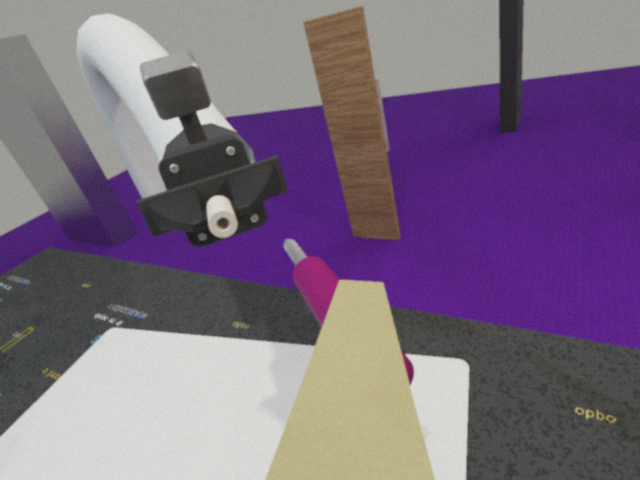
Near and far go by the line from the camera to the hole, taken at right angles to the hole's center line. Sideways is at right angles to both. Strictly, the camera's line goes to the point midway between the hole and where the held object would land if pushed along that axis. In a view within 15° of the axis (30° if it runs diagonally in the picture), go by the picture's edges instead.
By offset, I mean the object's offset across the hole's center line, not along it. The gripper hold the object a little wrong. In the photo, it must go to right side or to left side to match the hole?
Left side

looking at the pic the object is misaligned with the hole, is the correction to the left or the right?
to the left

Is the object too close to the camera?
No.

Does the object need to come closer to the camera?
Yes.
